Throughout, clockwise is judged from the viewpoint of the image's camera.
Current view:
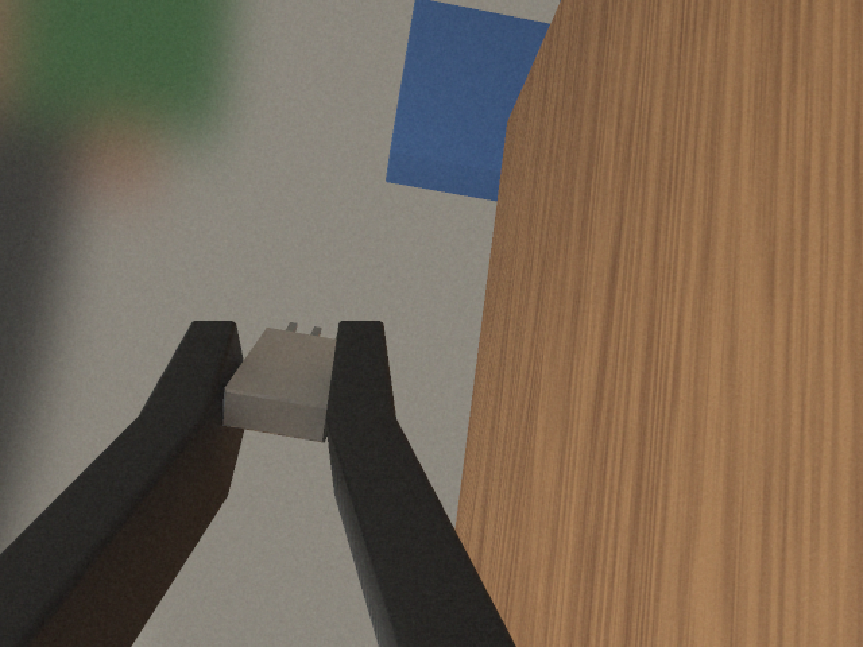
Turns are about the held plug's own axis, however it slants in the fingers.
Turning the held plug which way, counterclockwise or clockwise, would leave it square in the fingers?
counterclockwise
